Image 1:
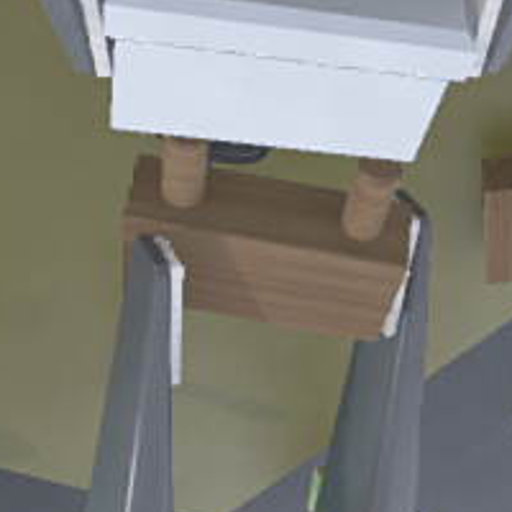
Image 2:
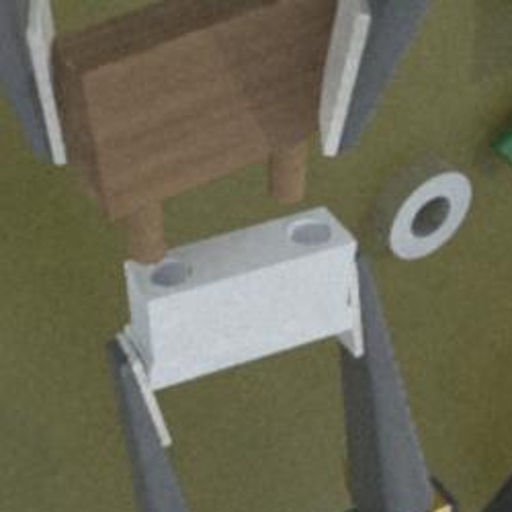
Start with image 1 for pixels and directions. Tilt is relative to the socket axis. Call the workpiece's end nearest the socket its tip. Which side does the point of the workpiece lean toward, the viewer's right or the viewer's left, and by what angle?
The viewer's left, 3°

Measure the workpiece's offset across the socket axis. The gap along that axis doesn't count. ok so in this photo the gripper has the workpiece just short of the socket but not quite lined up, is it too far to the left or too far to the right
too far to the right

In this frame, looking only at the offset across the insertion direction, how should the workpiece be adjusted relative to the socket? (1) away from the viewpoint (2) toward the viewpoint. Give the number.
2

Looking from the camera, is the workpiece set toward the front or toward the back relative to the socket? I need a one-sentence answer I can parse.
It is set toward the back.

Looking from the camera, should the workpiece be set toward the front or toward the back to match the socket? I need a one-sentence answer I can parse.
It should be set toward the front.
